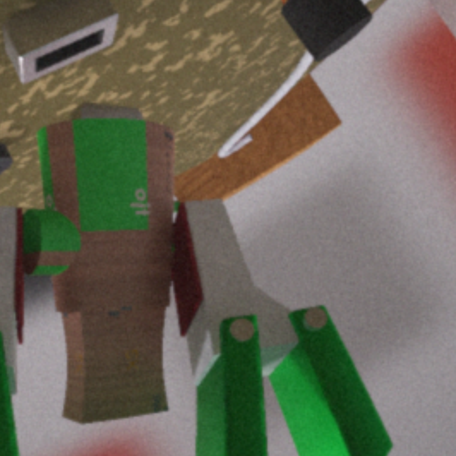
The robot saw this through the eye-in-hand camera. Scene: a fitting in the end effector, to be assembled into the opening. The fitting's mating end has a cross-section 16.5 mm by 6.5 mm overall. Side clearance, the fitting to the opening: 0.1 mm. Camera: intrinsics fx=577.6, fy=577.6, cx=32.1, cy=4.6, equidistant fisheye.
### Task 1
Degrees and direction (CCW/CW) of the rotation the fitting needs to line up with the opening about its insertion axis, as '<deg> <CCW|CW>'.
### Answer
23 CCW
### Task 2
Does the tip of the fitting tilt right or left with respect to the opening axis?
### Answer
Right
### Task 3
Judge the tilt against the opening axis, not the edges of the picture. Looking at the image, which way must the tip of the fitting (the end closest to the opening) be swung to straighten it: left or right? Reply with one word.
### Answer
left
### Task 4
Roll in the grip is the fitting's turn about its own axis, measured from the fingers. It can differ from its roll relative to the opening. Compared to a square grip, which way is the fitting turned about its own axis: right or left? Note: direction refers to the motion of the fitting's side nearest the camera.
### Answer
Right
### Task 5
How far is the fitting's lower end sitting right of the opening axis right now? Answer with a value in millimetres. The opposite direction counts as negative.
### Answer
1
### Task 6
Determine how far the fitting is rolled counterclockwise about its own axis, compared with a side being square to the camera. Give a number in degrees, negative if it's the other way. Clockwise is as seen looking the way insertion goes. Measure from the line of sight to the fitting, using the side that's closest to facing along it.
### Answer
-29
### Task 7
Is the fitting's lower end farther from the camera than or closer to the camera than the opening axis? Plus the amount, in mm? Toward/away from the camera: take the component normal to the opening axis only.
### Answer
Farther, 7 mm
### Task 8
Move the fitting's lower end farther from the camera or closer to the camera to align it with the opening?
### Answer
Closer
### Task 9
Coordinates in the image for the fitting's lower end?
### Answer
x=105, y=108
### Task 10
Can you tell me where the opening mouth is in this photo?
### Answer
x=69, y=50
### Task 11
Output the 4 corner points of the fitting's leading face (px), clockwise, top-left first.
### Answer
x=73, y=109, x=84, y=101, x=137, y=108, x=126, y=115
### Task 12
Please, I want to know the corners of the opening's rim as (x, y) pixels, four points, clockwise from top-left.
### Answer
x=38, y=58, x=101, y=30, x=99, y=43, x=38, y=70
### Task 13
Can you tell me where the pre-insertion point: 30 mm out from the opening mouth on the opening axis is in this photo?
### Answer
x=131, y=159
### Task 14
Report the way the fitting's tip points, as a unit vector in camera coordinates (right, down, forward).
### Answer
[0.00, -0.87, 0.49]
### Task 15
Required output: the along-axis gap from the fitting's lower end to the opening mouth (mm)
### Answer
15 mm
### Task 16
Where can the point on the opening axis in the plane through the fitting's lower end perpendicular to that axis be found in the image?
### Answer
x=99, y=103
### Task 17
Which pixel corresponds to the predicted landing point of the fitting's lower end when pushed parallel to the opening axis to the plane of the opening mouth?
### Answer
x=77, y=58
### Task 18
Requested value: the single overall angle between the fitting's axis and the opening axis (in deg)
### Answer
25°
